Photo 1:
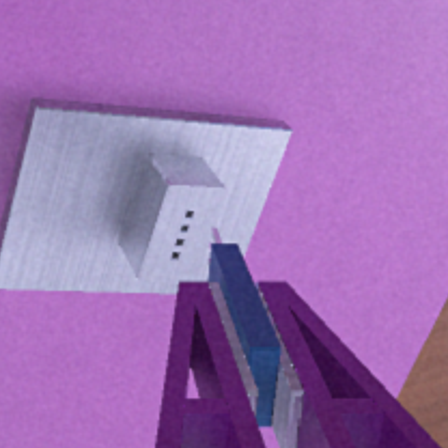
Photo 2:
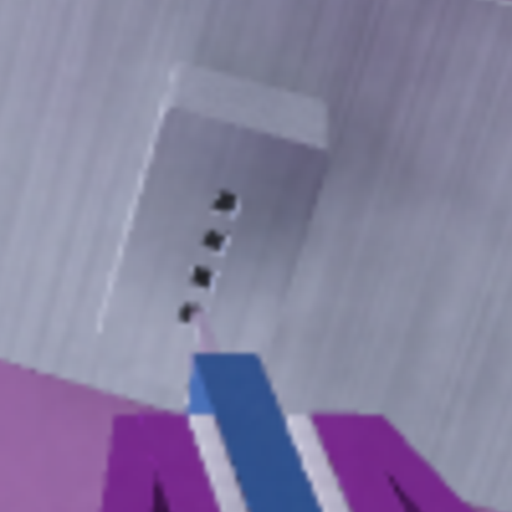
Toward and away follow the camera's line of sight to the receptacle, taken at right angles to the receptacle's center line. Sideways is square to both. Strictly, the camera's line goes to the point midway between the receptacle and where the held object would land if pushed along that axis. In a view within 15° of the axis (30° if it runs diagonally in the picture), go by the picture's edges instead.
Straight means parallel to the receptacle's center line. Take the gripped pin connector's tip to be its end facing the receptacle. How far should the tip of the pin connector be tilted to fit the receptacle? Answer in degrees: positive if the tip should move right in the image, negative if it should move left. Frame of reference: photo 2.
+14°
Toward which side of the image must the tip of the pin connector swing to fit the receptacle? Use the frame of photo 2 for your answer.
Right
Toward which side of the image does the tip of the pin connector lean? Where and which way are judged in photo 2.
Left
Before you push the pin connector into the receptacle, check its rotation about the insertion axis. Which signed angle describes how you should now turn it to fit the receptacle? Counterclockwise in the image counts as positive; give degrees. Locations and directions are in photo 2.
-12°
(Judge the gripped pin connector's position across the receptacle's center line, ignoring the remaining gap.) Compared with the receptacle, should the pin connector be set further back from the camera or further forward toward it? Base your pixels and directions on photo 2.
Further forward
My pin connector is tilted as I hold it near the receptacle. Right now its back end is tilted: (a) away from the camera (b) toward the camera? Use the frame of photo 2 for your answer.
a
